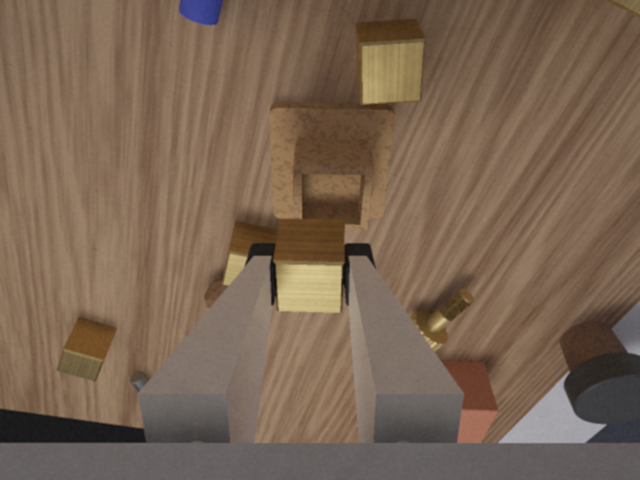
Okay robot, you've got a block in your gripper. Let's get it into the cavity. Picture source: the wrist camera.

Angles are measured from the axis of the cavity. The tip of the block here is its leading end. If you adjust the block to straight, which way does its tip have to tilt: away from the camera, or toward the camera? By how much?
Toward the camera, 2 degrees

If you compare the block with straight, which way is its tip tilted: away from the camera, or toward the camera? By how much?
Away from the camera, 2 degrees

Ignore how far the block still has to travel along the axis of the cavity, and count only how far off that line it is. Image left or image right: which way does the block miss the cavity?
Image left

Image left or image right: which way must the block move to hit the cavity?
Image right

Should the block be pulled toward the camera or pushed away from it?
pushed

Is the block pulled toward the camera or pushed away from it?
pulled

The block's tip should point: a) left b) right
a

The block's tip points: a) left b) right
b
